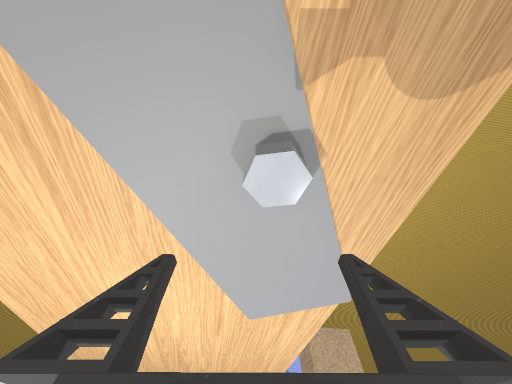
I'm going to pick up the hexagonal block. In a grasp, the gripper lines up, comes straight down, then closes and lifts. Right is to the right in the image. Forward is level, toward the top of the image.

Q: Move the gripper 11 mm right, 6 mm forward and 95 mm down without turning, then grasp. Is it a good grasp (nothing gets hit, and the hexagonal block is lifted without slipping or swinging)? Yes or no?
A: No

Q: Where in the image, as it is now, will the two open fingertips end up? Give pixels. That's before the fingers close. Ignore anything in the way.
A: (223, 164) and (315, 164)
